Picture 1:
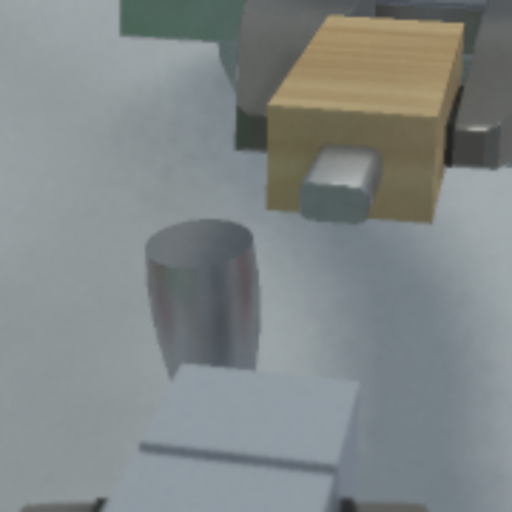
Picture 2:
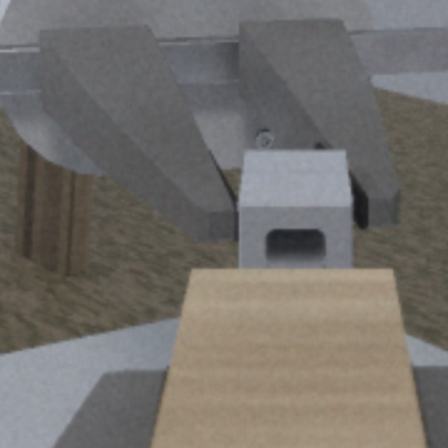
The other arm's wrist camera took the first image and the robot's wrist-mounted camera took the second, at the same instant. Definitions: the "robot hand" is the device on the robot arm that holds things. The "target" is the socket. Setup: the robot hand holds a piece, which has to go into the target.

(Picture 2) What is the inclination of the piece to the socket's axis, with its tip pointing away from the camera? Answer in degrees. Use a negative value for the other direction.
0
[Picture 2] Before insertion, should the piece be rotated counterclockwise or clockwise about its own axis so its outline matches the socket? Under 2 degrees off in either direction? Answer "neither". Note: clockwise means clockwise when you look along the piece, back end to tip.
neither
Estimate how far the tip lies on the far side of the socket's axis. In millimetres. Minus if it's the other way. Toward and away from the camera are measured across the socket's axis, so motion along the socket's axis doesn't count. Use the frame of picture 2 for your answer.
-8.9
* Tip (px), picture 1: (332, 203)
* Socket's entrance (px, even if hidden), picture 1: (269, 435)
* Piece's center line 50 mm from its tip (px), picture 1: (387, 77)
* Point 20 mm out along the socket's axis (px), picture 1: (307, 334)
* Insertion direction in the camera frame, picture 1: [-0.20, 0.30, -0.93]
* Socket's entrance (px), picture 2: (295, 247)
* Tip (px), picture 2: (293, 281)
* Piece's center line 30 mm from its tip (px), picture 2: (290, 416)
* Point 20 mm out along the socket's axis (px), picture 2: (295, 306)
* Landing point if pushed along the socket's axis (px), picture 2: (293, 185)
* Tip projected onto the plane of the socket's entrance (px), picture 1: (274, 343)
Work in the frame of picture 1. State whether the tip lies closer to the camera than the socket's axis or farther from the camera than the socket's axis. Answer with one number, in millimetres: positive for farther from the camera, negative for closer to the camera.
-8.5
